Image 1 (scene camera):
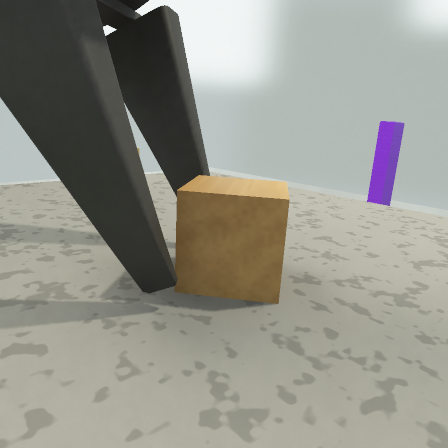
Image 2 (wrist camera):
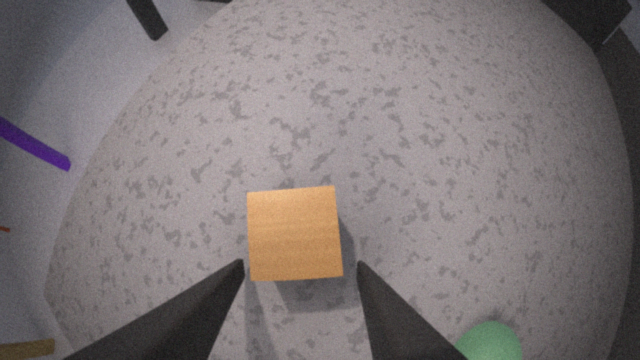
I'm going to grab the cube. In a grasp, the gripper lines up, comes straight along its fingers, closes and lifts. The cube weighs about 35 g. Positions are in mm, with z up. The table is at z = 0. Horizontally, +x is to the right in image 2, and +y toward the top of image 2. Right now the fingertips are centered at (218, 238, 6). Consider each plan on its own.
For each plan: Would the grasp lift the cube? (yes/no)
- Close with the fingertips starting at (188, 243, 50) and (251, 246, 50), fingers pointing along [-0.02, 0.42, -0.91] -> no
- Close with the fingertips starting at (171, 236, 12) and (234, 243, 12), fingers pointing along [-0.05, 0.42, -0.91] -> no
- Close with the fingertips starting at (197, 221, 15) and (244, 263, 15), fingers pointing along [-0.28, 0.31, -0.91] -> no
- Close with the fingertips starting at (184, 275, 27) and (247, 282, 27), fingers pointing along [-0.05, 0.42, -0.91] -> yes
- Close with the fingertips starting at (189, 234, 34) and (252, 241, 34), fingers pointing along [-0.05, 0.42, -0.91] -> yes
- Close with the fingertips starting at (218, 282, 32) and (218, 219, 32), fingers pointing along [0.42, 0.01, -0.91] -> yes
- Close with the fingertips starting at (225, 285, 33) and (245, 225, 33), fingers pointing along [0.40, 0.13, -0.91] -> yes
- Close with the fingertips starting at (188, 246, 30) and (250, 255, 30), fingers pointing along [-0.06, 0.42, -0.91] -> yes
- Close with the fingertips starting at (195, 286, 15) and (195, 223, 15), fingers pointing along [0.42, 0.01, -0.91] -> no
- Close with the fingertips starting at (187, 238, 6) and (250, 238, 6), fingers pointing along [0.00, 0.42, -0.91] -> yes
